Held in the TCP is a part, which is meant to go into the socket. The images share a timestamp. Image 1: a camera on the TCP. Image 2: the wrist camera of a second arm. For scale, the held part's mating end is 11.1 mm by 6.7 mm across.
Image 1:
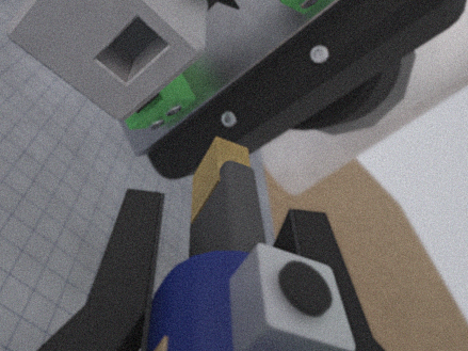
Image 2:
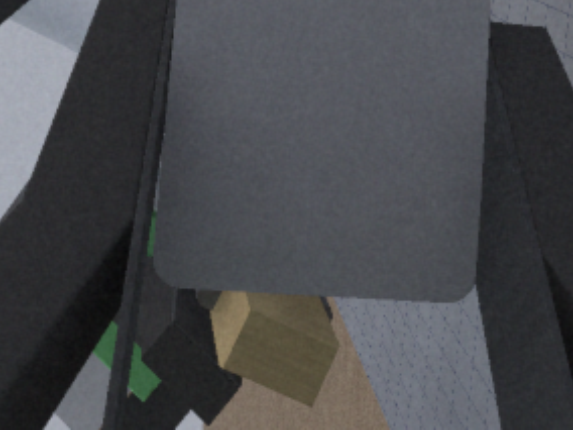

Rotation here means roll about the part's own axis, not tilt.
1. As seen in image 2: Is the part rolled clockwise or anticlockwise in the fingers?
Anticlockwise

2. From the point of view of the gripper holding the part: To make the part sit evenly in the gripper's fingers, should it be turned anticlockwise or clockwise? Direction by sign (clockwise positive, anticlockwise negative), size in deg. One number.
-16

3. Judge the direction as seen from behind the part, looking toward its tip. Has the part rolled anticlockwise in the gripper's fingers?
No

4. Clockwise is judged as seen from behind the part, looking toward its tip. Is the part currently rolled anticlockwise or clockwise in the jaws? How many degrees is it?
Clockwise, 16°
